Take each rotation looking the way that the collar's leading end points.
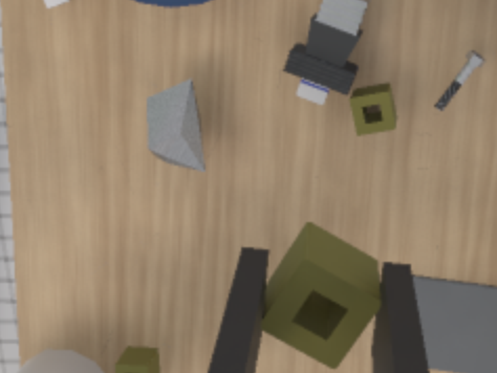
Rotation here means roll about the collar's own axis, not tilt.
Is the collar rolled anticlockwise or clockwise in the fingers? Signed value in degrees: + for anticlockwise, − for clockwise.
-25.5
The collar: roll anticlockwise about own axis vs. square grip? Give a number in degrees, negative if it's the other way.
-25.5
